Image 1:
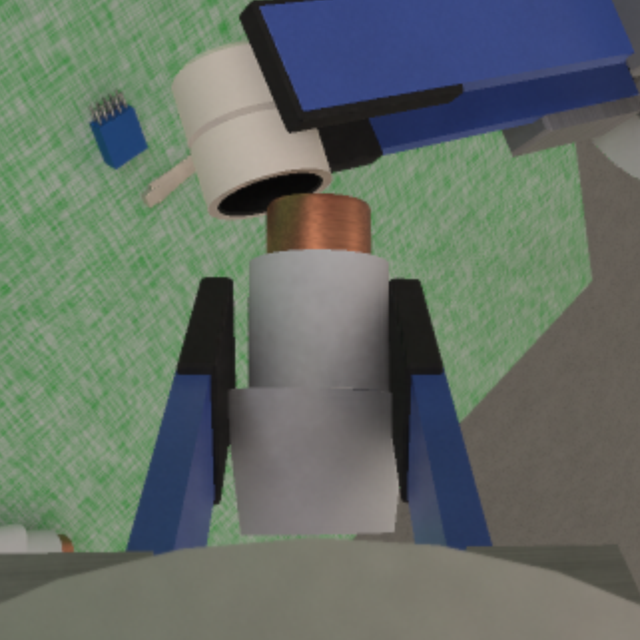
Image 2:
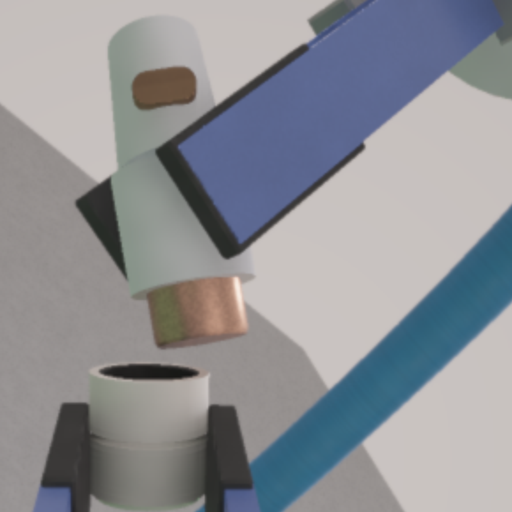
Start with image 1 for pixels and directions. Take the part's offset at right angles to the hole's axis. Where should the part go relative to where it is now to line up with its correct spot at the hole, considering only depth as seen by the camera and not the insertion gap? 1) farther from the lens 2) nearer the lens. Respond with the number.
1

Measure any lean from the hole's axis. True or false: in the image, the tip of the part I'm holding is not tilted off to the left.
True

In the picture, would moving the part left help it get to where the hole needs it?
Yes
